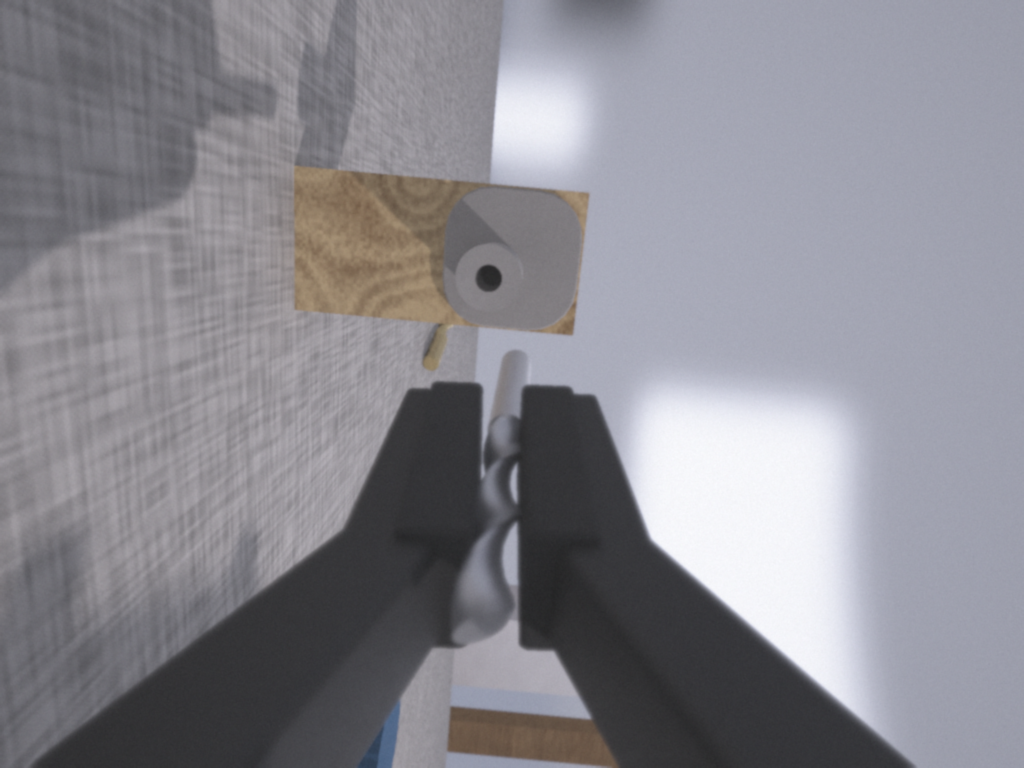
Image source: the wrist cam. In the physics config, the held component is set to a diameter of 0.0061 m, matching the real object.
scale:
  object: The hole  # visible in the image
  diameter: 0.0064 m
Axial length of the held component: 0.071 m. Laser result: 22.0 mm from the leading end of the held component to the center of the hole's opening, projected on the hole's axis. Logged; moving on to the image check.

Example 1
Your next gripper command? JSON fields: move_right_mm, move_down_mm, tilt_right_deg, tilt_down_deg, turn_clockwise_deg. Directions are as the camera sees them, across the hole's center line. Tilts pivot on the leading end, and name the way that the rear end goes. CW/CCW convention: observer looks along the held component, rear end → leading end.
{"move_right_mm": -6.9, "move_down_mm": -15.3, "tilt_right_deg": 1, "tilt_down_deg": -7, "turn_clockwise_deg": 0}
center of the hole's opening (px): [488, 278]
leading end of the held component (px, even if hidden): [516, 362]
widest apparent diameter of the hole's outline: 28 px
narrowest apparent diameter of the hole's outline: 27 px
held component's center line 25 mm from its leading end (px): [509, 414]
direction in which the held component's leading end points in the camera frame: [0.05, -0.37, 0.93]
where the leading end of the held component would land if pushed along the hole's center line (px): [518, 343]
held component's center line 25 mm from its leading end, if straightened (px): [513, 395]
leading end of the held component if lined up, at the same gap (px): [481, 286]
